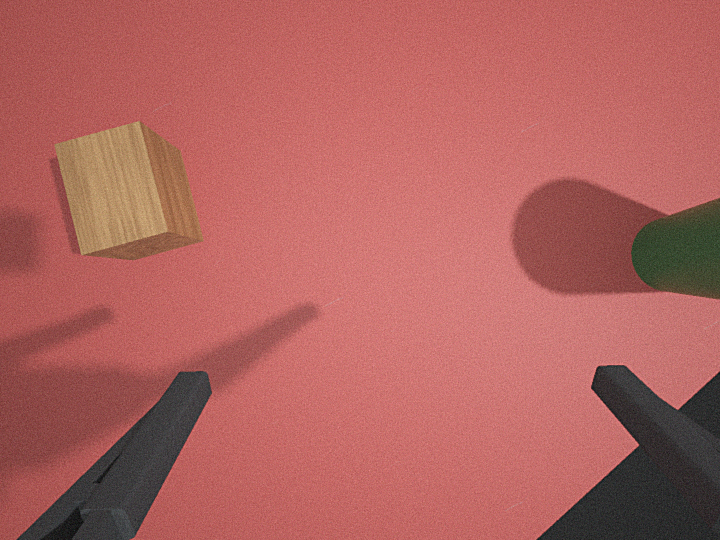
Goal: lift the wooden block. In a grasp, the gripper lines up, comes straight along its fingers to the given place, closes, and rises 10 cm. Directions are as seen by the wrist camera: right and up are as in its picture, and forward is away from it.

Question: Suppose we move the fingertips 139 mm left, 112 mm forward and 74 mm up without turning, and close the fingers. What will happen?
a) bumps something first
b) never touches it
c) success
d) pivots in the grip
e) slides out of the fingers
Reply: c

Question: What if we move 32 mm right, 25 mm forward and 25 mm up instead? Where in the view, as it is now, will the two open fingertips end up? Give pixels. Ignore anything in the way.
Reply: [335, 285] and [640, 280]

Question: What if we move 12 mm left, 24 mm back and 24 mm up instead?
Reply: [102, 300] and [608, 292]

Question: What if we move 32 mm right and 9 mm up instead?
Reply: [326, 350] and [709, 344]

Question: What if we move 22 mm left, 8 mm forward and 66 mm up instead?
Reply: [146, 149] and [500, 143]

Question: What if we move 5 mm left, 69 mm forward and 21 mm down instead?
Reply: [262, 381] and [485, 378]

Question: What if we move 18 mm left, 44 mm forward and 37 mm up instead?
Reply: [209, 255] and [473, 250]

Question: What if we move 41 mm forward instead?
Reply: [254, 349] and [524, 345]

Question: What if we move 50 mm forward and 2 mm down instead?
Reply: [261, 348] and [513, 344]
